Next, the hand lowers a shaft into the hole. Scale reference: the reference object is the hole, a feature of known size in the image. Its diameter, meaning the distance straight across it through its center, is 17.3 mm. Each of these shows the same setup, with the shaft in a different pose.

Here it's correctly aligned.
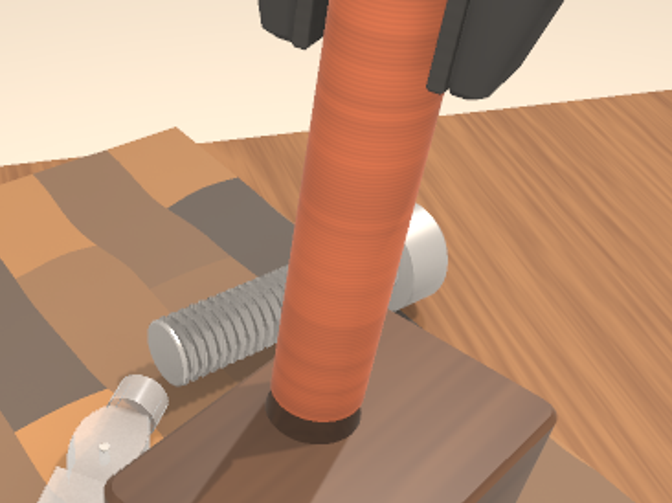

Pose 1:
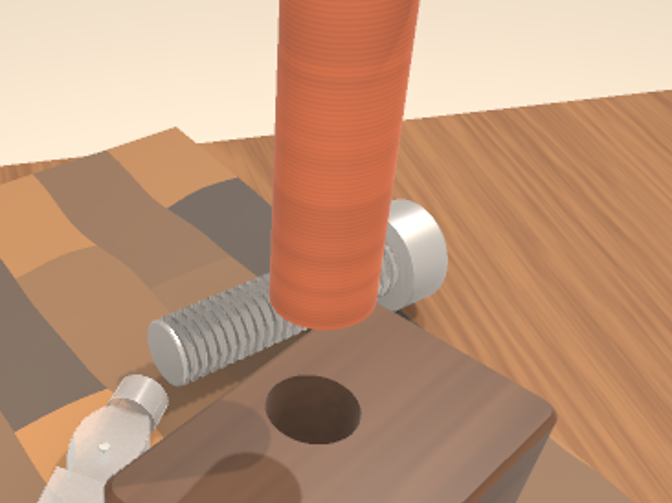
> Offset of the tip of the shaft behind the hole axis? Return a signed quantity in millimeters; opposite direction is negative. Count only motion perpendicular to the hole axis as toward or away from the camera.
-4

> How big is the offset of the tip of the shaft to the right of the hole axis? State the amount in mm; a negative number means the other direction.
-2
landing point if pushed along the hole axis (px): (298, 422)

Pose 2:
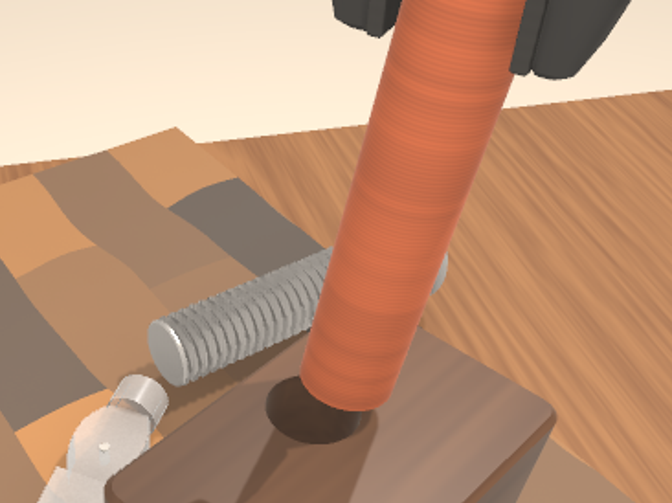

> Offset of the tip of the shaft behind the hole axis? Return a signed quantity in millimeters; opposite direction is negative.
3

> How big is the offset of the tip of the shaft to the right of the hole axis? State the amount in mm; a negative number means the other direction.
5
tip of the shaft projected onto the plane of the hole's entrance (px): (339, 403)

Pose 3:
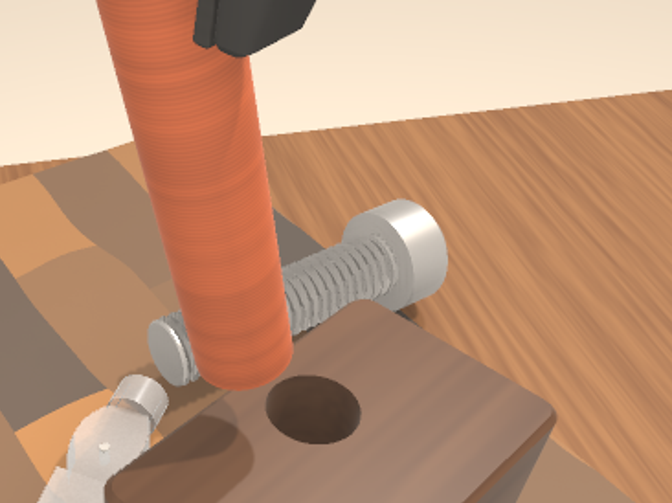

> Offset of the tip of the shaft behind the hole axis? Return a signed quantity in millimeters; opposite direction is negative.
-5

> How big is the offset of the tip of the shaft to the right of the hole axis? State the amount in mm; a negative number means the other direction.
-13
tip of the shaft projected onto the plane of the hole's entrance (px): (236, 415)
